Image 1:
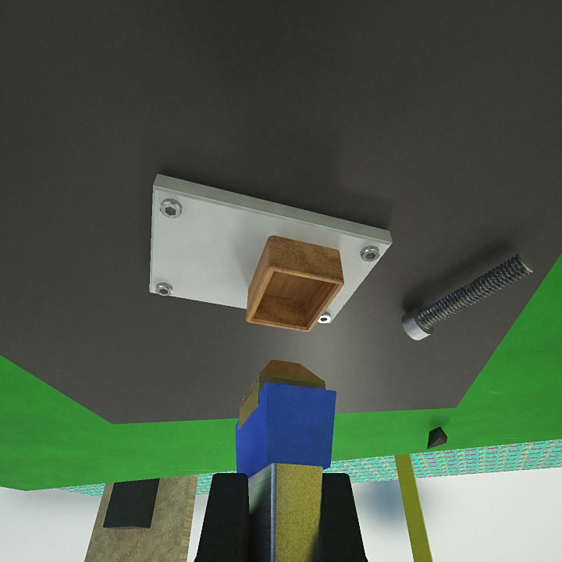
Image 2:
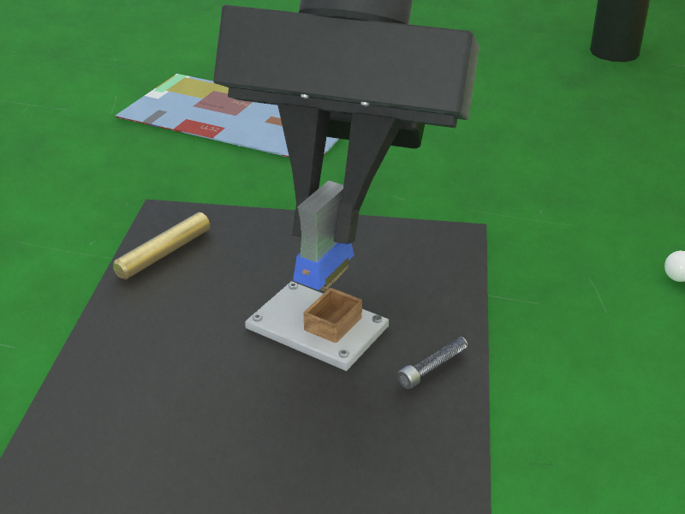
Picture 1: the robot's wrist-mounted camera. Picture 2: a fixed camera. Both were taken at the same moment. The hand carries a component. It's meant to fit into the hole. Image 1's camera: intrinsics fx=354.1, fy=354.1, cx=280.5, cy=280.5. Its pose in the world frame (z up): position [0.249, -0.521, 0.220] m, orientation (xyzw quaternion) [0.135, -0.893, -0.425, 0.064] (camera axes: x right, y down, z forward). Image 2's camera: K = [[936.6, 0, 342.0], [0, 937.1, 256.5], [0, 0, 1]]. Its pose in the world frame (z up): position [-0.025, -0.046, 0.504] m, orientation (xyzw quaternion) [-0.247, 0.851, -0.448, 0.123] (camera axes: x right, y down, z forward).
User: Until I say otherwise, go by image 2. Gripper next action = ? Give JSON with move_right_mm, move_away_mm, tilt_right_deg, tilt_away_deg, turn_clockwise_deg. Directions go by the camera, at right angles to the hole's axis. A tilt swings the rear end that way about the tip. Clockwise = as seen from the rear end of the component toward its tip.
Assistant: {"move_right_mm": 5.3, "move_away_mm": 4.6, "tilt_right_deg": 1, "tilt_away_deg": 2, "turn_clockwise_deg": 0}
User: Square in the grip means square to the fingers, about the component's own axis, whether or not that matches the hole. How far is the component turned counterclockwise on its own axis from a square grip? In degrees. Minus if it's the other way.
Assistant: -16.8
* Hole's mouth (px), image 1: [291, 303]
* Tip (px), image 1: [280, 368]
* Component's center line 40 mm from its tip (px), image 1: [277, 528]
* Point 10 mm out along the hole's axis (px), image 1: [292, 330]
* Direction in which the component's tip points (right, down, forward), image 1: [0.02, -0.80, 0.60]
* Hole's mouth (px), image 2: [333, 306]
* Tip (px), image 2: [324, 284]
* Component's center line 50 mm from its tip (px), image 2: [322, 214]
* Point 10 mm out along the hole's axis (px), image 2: [333, 292]
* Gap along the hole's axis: 20.1 mm
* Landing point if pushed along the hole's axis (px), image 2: [324, 310]
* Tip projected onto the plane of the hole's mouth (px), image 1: [280, 313]
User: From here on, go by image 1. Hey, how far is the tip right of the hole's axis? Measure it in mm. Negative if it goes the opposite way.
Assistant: -3.9
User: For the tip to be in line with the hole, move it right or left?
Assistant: Right
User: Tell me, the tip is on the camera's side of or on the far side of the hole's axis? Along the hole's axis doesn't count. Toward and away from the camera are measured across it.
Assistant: Far side
